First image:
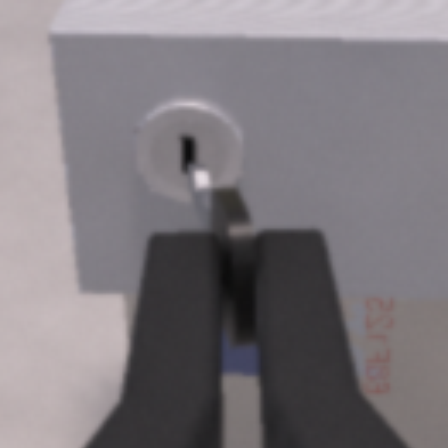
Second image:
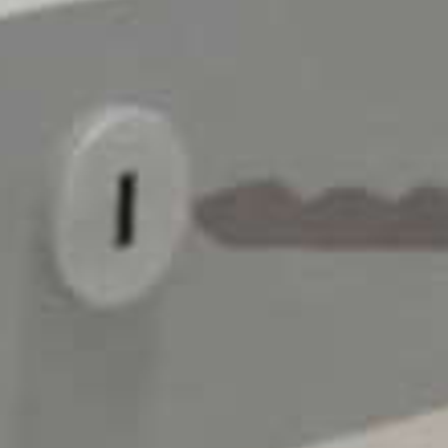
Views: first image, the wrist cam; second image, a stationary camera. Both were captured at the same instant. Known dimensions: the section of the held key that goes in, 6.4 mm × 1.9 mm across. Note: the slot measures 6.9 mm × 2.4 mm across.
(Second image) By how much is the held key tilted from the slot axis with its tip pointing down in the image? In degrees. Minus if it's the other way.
13
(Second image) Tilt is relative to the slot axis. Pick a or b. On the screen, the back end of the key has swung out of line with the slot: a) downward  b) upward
b
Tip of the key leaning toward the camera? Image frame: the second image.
Yes
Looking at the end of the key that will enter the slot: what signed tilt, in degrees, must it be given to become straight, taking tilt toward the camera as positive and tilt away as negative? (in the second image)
-10°
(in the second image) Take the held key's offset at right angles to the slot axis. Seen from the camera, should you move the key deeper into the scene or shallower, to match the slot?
Shallower
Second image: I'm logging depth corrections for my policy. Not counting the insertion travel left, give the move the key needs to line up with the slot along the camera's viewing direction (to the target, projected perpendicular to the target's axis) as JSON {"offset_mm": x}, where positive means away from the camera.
{"offset_mm": -1.0}
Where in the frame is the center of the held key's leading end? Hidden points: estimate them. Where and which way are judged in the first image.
(193, 170)
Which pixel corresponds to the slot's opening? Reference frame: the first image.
(188, 155)
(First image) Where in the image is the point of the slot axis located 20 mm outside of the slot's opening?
(175, 218)
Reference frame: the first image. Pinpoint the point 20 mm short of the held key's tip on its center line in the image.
(212, 216)
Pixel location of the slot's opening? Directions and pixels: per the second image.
(125, 210)
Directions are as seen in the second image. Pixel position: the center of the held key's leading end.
(197, 210)
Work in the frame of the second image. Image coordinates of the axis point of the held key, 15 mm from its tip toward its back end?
(347, 211)
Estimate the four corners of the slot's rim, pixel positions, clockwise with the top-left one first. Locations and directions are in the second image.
(117, 174), (136, 170), (132, 245), (114, 249)
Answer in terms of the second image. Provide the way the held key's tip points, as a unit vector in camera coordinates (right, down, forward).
[-0.84, -0.07, 0.54]
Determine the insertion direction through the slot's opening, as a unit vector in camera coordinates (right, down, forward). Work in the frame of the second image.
[-0.70, -0.29, 0.66]
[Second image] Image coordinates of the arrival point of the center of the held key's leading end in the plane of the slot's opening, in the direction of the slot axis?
(137, 194)
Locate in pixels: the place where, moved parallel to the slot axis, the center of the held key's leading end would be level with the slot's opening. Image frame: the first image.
(198, 148)
